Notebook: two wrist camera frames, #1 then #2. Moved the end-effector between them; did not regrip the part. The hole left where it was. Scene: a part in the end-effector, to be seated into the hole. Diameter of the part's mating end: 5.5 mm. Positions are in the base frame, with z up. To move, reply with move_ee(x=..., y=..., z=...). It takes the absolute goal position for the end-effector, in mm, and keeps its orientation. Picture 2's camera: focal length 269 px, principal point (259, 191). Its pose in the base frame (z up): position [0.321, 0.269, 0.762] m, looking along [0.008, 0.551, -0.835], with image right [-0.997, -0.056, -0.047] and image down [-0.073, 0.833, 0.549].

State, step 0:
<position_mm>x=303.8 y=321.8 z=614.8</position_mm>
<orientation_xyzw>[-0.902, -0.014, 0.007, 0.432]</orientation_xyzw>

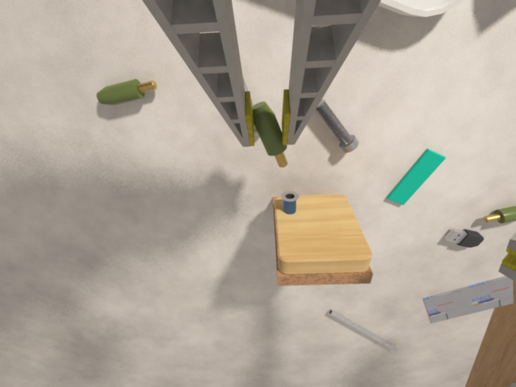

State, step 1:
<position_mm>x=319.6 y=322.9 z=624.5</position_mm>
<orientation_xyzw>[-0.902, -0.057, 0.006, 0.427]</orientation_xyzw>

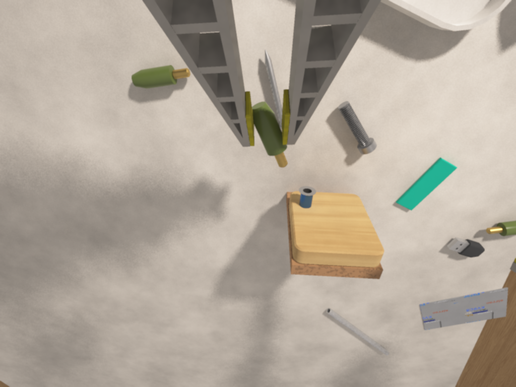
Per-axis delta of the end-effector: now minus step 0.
x=15.8 y=1.1 z=9.7
